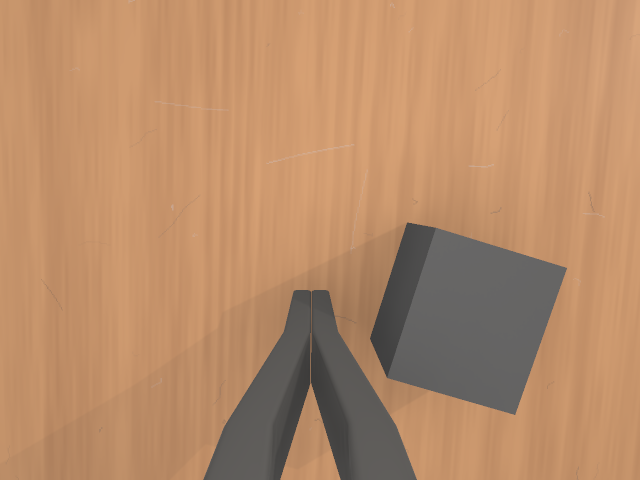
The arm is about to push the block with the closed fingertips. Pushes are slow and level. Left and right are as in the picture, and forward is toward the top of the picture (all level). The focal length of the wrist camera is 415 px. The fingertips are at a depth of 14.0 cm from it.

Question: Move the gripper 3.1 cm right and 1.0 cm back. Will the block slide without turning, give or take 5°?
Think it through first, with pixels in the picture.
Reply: The push goes from (311, 317) to (403, 346).
In the picture, it goes mostly right.
The center of mass is at (455, 308). Projected to the push's height, it's at (443, 299).
The push's line passes below the center of mass.
Pushing right, below the center of mass, turns it counterclockwise.
Answer: No.
